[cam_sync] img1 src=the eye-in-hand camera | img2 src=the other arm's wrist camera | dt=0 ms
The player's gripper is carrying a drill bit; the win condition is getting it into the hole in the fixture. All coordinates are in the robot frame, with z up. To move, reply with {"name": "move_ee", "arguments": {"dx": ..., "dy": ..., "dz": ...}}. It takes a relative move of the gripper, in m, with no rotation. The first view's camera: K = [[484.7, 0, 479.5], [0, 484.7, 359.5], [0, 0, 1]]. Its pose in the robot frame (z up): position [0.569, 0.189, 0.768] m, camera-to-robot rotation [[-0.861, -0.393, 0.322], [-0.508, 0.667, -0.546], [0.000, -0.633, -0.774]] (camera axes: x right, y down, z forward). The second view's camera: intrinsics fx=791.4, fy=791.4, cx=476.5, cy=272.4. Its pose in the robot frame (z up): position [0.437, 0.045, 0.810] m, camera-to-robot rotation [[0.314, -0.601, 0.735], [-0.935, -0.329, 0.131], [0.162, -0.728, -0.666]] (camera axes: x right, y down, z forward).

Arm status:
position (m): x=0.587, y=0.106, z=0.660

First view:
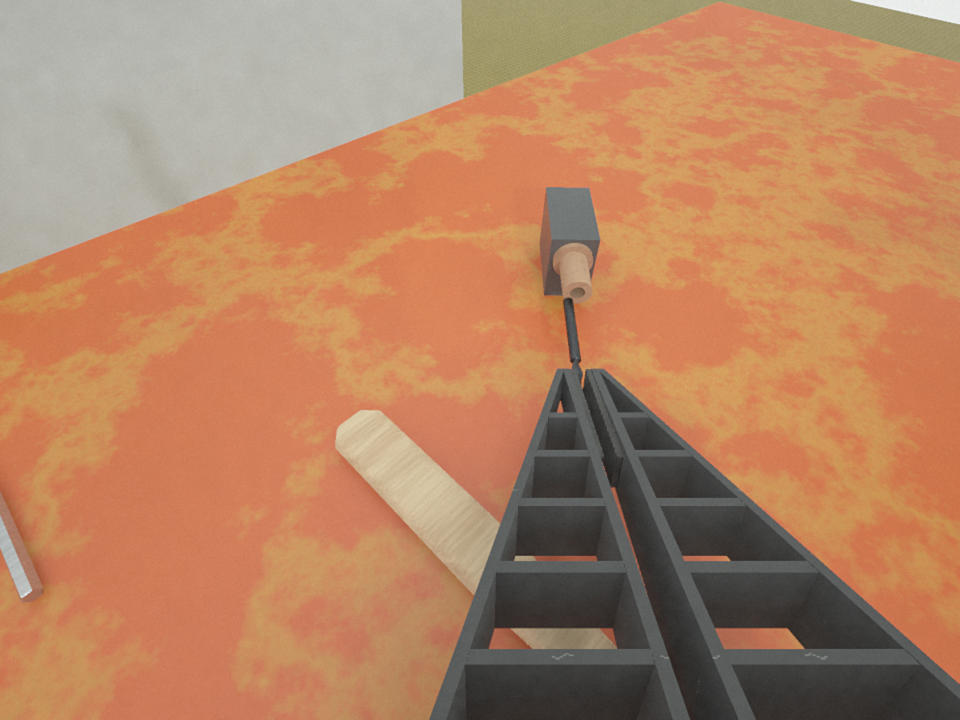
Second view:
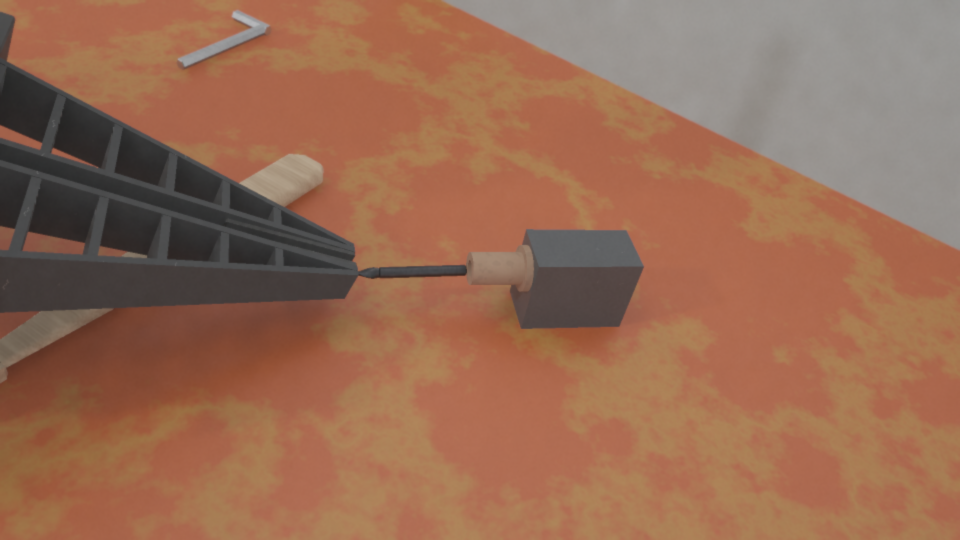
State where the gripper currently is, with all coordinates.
x=0.587, y=0.106, z=0.660
